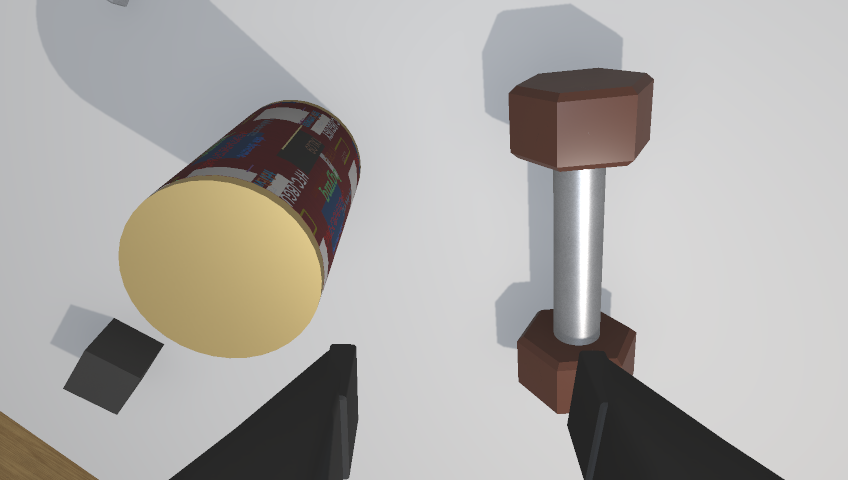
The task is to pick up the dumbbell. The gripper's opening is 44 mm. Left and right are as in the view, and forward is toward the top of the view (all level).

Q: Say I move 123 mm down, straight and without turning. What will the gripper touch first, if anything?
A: The can

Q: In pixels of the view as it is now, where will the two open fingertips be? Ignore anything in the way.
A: [391, 183] and [502, 186]

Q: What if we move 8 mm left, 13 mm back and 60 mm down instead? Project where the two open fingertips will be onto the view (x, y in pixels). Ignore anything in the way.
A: [353, 290] and [496, 294]

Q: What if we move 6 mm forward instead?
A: [356, 359] and [575, 365]
